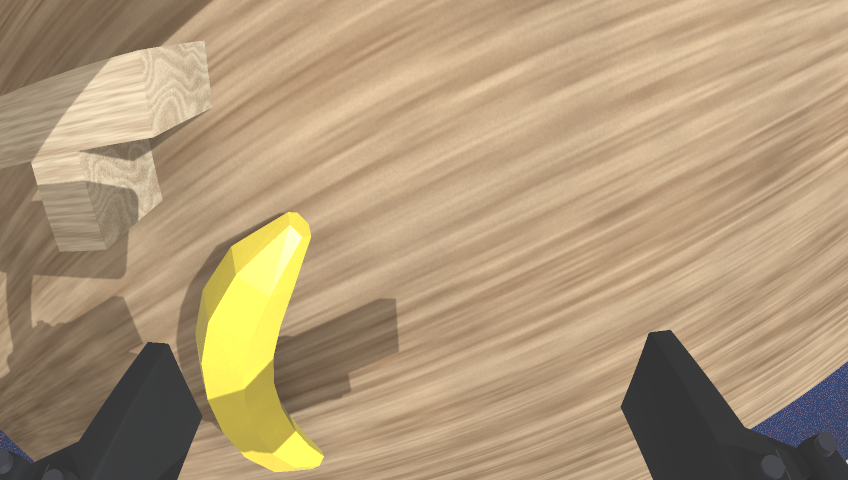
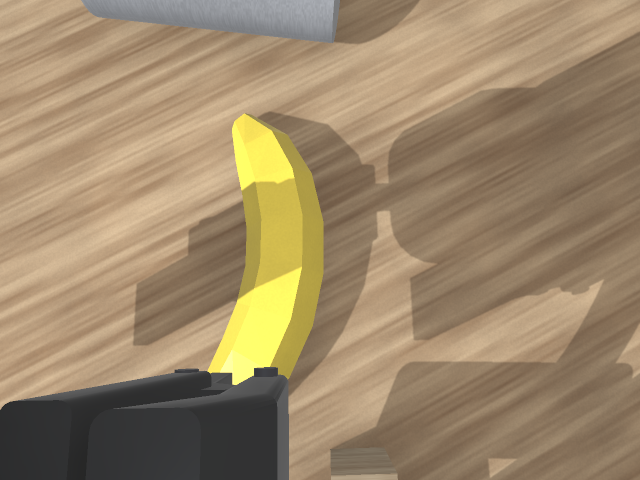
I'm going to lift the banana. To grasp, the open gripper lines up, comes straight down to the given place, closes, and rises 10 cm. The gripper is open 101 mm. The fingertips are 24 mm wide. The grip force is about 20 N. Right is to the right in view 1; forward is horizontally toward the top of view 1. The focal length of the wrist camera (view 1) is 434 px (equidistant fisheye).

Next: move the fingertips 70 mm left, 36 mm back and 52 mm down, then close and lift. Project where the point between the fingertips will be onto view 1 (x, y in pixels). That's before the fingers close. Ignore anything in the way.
[222, 347]

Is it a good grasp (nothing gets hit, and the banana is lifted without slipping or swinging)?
Yes

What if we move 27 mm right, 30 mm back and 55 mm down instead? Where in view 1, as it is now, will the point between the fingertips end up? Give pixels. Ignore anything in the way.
[487, 331]

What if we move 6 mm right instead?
[436, 391]

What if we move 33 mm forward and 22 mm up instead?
[402, 342]

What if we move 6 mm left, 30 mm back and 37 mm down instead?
[392, 370]

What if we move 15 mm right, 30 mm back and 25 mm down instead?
[460, 395]

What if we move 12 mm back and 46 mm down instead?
[408, 307]

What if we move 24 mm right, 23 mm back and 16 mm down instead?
[500, 401]

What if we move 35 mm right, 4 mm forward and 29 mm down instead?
[539, 293]
